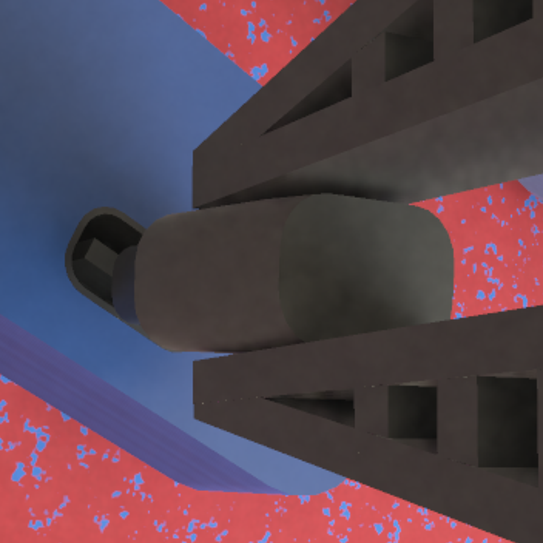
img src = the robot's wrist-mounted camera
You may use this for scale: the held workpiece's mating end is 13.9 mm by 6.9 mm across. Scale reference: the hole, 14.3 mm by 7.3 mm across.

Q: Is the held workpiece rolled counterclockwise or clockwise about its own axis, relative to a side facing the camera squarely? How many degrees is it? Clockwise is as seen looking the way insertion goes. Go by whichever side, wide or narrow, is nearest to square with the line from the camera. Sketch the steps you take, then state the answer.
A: Across its tip, its midline runs from [177, 327] to [180, 250]
Square to the camera, that would run from [181, 327] to [176, 250]
So it's rolled about 7° clockwise
=> Clockwise, 7°
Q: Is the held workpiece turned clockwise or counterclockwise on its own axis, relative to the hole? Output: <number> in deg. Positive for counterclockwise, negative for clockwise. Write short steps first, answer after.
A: Across its tip, its midline runs from [177, 327] to [180, 250]
Matched to the hole, that would run from [162, 321] to [195, 256]
So it's rolled about 28° counterclockwise
=> 28
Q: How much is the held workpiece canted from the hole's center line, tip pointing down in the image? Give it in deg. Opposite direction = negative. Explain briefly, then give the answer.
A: Tip at [179, 289]
20 mm back along its center line: [313, 279]
If it were straight, that would be at [310, 264]
The difference has a component of 15.2 px down in the image
At about 12.88 px/mm, that's 15.2 / 12.88 = 1.2 mm
Its tail end leans asin(1.2 / 20) = 3° that way, so its tip points up in the image
=> -3
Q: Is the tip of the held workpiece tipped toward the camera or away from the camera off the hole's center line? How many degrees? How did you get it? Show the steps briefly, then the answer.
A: Tip at [179, 289]
20 mm back along its center line: [313, 279]
If it were straight, that would be at [310, 264]
The difference has a component of 0.1 px away from the camera
At about 10.25 px/mm, that's 0.1 / 10.25 = 0.0 mm
Its tail end leans asin(0.0 / 20) = 0° that way
=> 0°
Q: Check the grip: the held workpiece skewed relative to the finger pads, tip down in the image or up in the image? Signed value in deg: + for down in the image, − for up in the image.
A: -4
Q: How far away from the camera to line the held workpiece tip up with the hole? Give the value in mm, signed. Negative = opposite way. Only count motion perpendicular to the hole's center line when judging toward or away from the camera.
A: -2.8
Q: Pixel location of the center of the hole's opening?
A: [142, 280]
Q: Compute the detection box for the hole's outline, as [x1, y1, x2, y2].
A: [71, 214, 209, 344]
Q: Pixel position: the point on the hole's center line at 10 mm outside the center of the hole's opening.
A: [201, 268]
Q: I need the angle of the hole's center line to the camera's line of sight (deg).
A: 30°
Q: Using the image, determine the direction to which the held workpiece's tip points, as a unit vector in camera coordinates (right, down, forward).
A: [-0.57, -0.05, 0.82]
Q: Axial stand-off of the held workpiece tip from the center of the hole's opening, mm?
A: 1.4 mm
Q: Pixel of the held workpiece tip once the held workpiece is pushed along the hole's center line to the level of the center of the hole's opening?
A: [171, 290]
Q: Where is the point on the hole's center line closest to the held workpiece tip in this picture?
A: [150, 279]
